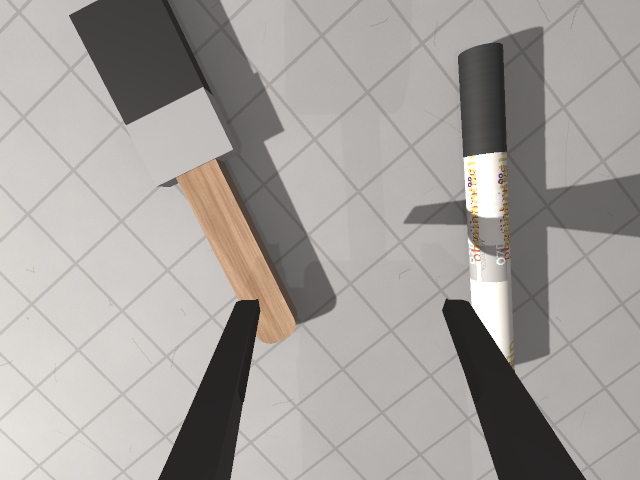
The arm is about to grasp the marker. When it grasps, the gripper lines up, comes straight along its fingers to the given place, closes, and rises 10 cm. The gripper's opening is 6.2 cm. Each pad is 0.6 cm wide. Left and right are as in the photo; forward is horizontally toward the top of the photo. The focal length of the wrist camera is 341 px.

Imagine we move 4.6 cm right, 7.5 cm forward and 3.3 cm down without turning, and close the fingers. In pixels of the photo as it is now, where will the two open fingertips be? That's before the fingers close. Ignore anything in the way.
(384, 98) and (539, 97)

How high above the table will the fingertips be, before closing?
0.9 cm

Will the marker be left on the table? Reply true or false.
false

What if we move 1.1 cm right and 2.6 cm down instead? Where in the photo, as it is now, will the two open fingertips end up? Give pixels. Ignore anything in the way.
(298, 284) and (449, 284)

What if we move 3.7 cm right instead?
(370, 304) and (554, 304)

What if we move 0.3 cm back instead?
(259, 313) and (443, 313)
